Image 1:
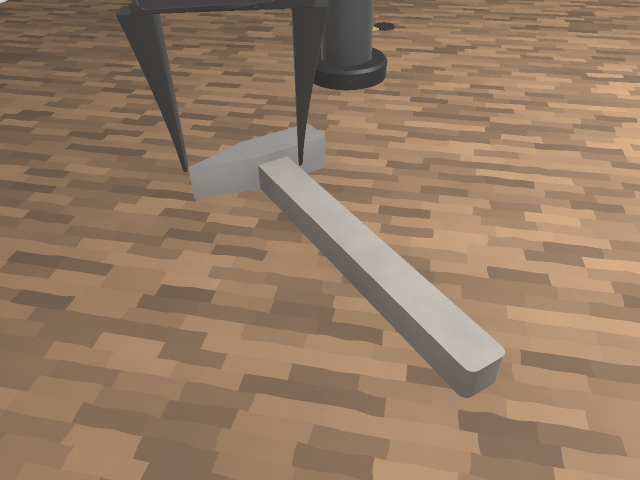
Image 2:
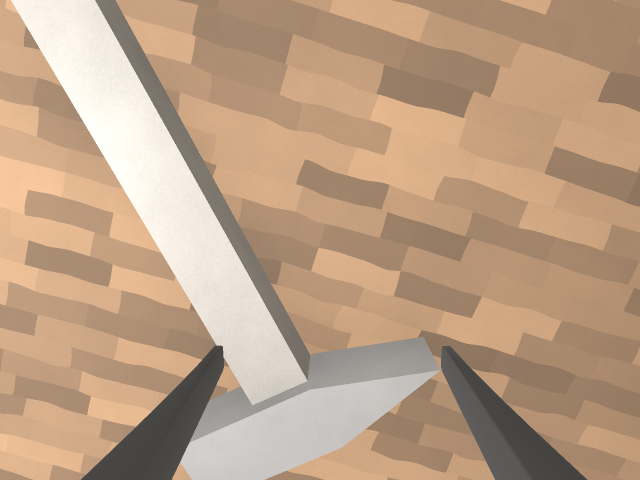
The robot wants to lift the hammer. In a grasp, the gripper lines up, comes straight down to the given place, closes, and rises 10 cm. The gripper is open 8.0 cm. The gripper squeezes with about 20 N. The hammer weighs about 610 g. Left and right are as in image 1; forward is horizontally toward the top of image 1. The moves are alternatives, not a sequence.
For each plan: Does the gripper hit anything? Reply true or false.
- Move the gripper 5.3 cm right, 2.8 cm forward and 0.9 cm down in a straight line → true
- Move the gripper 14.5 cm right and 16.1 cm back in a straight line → false
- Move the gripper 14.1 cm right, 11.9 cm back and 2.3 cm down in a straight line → true
